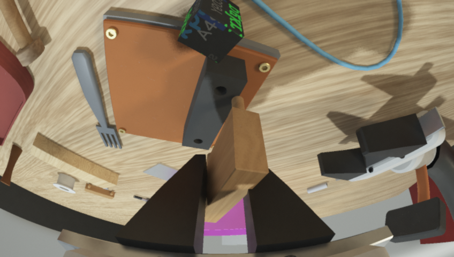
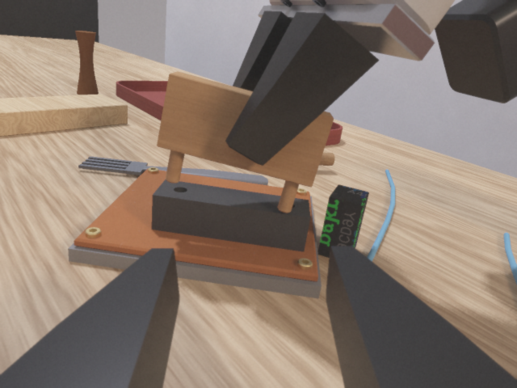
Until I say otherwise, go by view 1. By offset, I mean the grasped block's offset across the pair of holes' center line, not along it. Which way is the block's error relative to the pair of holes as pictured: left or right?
Right
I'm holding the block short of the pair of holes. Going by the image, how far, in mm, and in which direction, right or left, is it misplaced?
8.5 mm, right
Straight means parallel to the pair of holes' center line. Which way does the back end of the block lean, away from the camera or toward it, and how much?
Toward the camera, 8 degrees.
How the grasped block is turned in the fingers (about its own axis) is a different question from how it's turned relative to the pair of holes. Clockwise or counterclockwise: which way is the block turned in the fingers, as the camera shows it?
clockwise
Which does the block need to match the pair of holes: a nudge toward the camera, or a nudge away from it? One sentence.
It needs a nudge toward the camera.
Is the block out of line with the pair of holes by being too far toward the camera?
No
